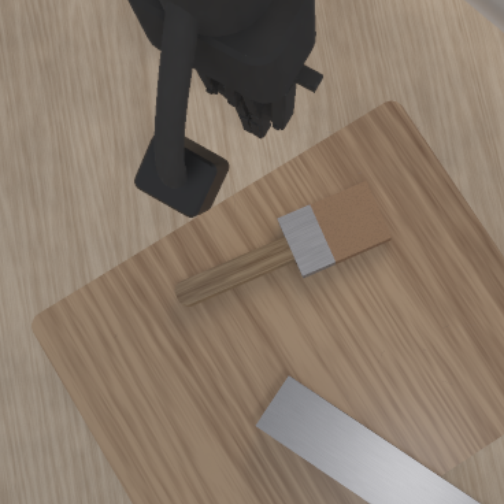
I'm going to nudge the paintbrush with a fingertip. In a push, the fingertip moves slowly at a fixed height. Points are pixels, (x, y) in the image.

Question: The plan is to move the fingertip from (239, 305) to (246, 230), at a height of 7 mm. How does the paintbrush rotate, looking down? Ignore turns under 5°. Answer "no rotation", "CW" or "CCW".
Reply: CW
